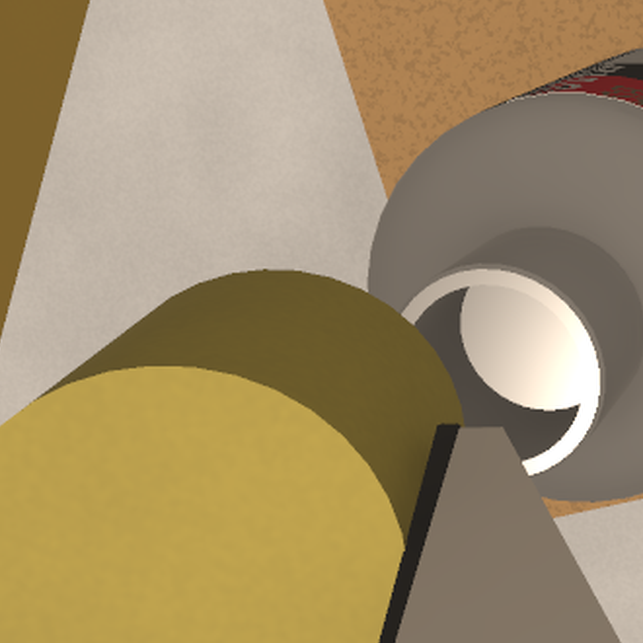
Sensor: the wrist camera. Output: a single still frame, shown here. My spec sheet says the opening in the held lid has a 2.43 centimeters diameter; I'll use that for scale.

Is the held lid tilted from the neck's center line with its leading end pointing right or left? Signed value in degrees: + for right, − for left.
-12

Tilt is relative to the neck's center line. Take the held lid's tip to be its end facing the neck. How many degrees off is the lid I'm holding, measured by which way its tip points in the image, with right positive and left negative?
-12°

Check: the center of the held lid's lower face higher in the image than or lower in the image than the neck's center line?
higher

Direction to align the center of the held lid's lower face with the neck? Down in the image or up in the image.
down
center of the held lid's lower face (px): [281, 444]
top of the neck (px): [492, 375]
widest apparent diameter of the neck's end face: 219 px
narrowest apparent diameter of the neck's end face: 201 px
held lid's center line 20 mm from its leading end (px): [191, 562]
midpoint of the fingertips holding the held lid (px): [240, 461]
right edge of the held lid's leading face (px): [466, 438]
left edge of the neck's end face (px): [387, 371]
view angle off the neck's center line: 27°

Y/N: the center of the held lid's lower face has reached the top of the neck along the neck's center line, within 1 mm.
no
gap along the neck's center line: 3.62 cm
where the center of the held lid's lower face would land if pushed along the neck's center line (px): [459, 309]
